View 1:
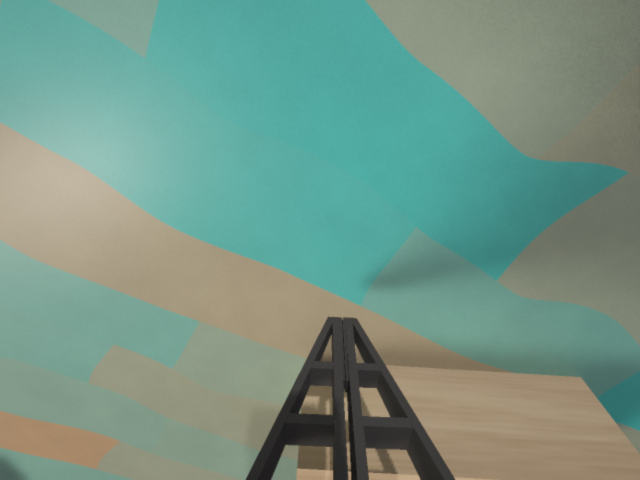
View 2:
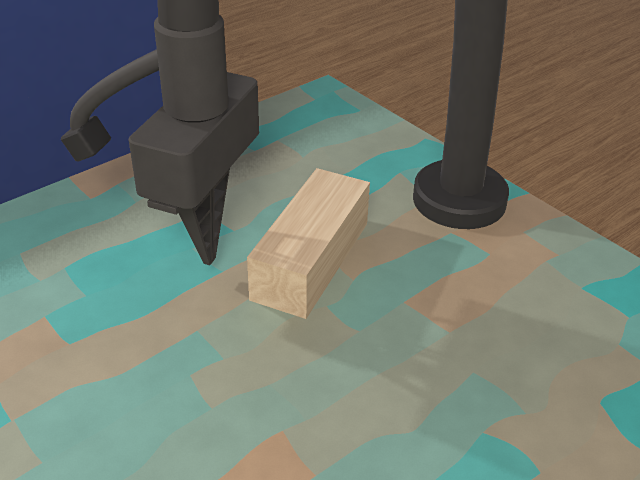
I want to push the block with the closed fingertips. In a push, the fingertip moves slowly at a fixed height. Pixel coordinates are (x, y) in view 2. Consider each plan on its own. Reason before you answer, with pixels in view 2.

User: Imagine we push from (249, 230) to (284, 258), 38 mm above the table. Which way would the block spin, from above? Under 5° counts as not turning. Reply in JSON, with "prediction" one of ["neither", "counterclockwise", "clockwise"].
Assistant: Center of mass: (311, 239)
Looking along the push, its line passes 44 mm right of the center of mass.
Pushing on the right turns it counterclockwise.
Answer: {"prediction": "counterclockwise"}

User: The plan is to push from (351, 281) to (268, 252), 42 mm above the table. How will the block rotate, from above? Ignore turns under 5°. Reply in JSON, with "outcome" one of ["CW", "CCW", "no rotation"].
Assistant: Center of mass: (311, 239)
Looking along the push, its line passes 51 mm left of the center of mass.
Pushing on the left turns it clockwise.
Answer: {"outcome": "CW"}
